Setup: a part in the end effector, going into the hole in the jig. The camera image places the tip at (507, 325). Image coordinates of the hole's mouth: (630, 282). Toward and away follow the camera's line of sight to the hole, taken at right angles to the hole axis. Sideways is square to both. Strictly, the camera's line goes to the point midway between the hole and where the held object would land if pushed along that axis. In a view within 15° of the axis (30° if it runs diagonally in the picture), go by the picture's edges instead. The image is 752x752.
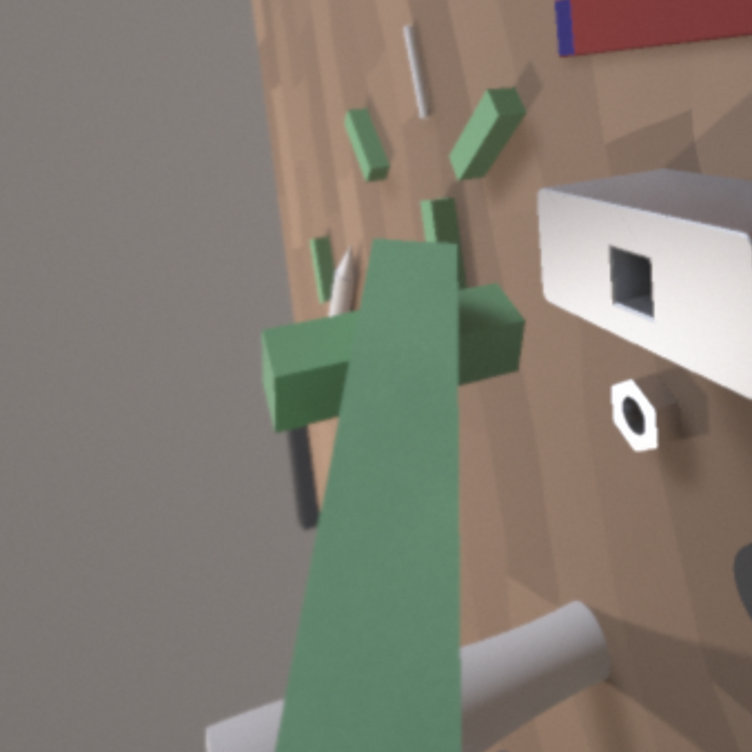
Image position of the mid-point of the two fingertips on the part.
(409, 318)
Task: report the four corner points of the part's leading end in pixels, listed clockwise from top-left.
(497, 282), (525, 320), (518, 371), (491, 330)
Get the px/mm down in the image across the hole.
5.4
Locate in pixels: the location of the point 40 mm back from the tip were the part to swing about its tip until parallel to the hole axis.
(284, 382)
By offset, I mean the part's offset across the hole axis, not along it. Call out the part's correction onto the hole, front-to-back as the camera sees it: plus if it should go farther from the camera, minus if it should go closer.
-3 mm
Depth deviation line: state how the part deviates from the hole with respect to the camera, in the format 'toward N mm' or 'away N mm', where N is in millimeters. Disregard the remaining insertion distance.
away 3 mm
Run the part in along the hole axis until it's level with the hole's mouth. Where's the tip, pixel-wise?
(626, 296)
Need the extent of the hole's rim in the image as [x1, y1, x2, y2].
[610, 248, 652, 319]
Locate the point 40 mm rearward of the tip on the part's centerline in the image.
(282, 377)
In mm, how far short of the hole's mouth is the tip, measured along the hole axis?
27 mm
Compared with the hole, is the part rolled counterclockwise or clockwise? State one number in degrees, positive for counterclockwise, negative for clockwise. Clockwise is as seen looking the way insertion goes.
-21
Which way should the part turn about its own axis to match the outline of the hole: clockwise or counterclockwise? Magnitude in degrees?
Counterclockwise, 21°
